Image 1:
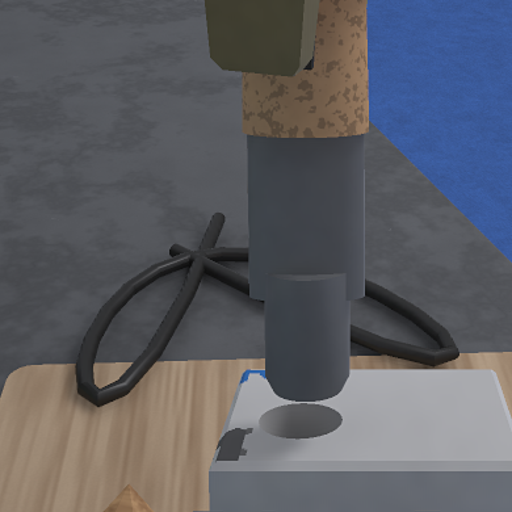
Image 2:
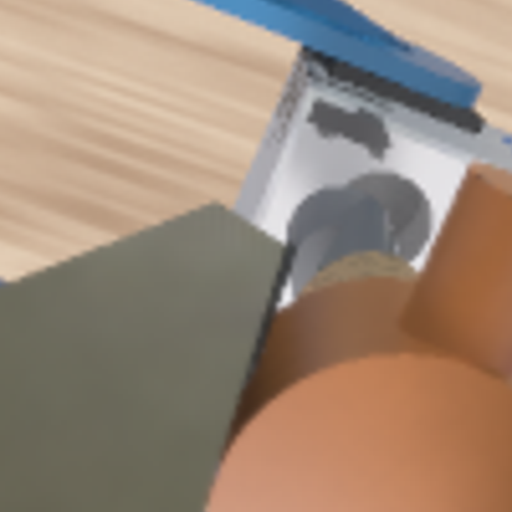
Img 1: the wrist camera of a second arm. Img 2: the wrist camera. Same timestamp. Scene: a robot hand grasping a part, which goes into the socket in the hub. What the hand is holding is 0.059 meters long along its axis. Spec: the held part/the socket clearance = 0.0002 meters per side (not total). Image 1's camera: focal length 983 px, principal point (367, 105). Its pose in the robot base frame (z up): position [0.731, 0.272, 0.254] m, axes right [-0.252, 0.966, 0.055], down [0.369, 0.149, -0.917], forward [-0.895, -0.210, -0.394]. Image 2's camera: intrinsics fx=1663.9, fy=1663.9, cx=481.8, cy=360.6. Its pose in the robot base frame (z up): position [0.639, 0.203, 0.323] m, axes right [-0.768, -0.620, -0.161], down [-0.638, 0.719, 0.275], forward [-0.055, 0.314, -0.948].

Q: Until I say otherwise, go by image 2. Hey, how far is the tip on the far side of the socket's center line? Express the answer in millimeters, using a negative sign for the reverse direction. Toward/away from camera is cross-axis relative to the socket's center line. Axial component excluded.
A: -2

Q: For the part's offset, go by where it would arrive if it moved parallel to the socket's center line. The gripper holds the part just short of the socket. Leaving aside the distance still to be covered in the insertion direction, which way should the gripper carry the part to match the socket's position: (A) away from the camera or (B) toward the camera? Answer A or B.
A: A
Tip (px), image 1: (307, 387)
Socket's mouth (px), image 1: (300, 420)
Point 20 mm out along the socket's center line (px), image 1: (299, 247)
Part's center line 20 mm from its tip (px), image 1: (306, 206)
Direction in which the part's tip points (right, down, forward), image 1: [0.00, 0.99, 0.11]
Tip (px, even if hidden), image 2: (338, 232)
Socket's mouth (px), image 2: (381, 221)
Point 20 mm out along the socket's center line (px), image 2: (400, 288)
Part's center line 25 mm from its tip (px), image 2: (356, 324)
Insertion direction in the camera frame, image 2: [-0.13, -0.34, 0.93]
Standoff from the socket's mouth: 5 mm
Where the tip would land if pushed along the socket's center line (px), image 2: (334, 215)
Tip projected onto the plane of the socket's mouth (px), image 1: (308, 436)
